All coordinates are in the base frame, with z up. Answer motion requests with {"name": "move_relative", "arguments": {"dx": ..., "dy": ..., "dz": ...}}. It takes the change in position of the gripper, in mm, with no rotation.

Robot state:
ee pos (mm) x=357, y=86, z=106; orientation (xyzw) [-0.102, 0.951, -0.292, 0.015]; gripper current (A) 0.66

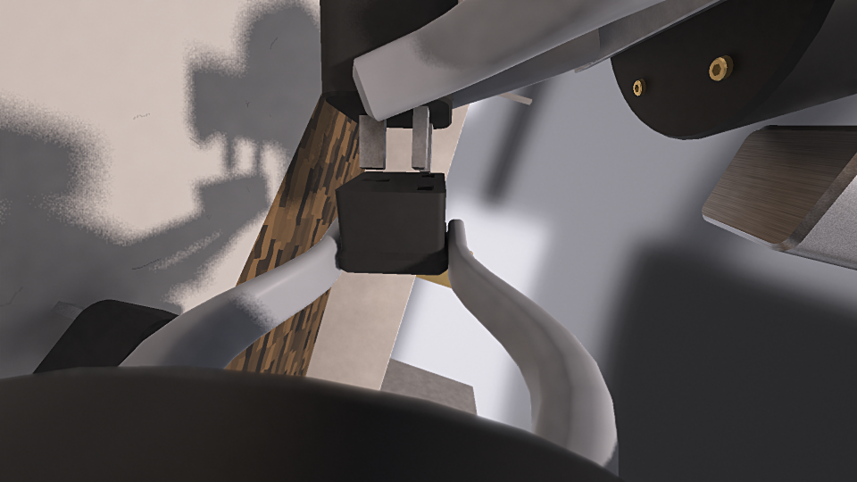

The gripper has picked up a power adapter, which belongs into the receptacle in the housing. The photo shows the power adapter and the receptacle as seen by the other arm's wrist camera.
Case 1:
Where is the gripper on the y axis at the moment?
86 mm
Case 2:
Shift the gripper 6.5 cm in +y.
{"name": "move_relative", "arguments": {"dx": 0, "dy": 65, "dz": 0}}
